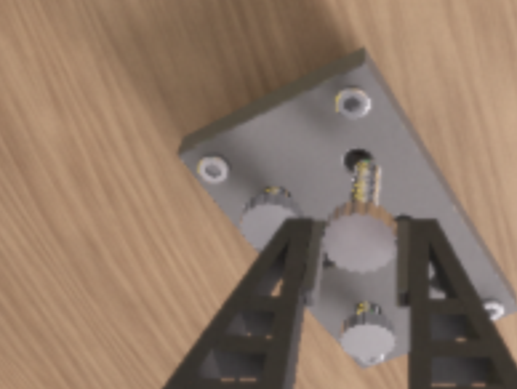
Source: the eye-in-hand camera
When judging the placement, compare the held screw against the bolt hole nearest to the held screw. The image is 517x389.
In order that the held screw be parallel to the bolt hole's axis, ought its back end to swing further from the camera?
Yes
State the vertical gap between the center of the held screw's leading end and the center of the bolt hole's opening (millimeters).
4 mm
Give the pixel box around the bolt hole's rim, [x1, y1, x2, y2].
[343, 149, 372, 173]
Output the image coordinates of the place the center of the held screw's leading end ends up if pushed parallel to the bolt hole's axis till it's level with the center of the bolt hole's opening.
[367, 156]
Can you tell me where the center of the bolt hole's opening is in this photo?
[357, 161]
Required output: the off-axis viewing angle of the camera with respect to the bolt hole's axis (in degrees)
35.2 degrees
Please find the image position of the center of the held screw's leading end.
[367, 170]
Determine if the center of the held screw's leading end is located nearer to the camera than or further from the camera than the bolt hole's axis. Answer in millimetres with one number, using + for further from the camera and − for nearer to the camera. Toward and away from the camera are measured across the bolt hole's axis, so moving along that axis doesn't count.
-1
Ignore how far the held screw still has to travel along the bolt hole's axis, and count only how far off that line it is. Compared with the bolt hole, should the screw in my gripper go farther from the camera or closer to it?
It should go farther from the camera.
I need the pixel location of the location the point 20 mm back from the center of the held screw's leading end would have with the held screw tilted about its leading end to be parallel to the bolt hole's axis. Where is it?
[368, 243]
